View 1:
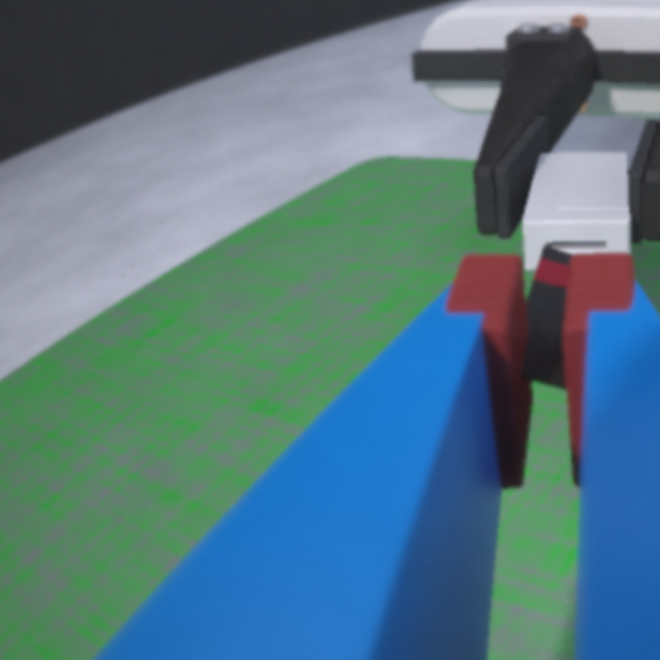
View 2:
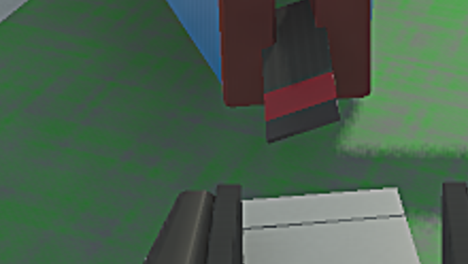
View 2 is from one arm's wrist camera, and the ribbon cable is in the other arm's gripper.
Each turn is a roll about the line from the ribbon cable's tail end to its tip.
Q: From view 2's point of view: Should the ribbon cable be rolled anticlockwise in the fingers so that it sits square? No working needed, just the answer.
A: No
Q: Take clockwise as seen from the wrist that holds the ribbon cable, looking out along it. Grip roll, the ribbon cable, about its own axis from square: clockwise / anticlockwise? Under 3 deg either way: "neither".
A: Clockwise
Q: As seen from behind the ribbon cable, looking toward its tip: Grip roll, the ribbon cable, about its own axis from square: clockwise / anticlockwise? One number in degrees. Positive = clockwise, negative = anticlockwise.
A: 17.7
